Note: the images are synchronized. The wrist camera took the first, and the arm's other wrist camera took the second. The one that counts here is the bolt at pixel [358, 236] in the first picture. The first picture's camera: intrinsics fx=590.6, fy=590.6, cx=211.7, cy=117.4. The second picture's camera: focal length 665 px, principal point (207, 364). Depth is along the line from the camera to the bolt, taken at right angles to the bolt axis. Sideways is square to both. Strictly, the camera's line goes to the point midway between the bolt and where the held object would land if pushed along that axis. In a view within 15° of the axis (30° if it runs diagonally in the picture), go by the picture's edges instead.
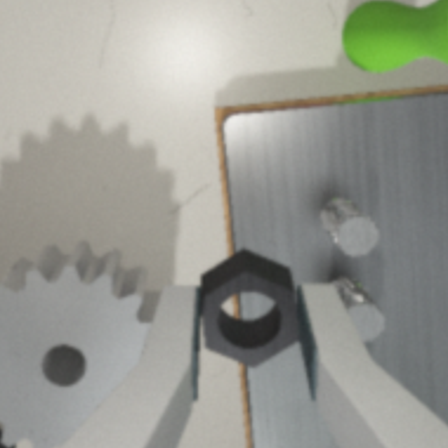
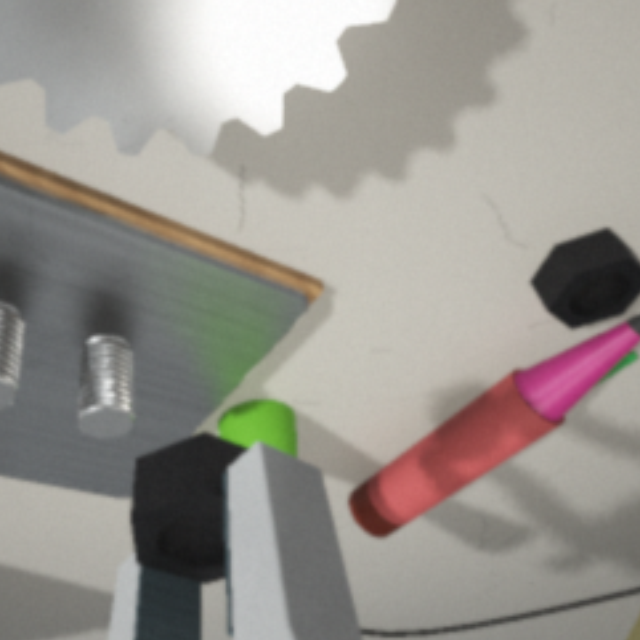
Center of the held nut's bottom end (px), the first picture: (247, 293)
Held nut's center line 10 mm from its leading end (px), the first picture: (249, 320)
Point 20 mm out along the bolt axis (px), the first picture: (382, 261)
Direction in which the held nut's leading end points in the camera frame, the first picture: [0.01, -0.25, 0.97]
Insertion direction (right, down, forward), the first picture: [-0.04, -0.11, 0.99]
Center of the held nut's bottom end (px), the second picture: (205, 480)
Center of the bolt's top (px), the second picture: (106, 423)
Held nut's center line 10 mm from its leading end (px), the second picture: (205, 540)
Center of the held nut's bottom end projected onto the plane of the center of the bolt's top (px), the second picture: (188, 321)
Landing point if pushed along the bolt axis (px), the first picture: (235, 246)
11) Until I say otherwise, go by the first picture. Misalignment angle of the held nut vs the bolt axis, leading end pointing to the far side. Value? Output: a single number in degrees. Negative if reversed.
-6
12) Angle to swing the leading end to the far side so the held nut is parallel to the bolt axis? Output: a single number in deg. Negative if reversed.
6
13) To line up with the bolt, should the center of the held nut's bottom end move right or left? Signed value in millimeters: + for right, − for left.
30
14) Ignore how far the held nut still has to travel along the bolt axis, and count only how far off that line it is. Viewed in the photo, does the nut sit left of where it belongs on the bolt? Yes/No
Yes
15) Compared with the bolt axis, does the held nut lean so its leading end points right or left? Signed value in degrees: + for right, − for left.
7
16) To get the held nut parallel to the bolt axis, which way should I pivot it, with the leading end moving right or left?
Left
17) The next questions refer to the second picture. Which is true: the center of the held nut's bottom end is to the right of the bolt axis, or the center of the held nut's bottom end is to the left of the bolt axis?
Right
